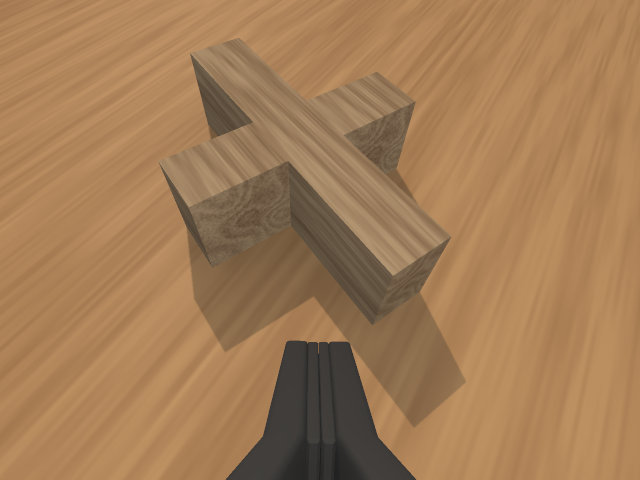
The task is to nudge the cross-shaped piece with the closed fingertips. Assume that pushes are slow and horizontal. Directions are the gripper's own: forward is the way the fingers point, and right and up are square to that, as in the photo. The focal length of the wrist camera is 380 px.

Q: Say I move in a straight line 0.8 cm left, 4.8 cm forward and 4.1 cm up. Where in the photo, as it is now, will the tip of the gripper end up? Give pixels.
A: (296, 190)

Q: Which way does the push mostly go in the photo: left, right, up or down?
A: up

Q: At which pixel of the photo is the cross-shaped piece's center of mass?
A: (298, 165)

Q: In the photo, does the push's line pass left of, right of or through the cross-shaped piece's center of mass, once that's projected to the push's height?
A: Through it

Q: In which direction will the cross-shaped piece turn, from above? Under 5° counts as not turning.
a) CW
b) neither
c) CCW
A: b

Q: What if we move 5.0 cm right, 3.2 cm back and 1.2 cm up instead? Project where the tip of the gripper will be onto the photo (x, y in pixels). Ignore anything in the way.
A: (625, 447)
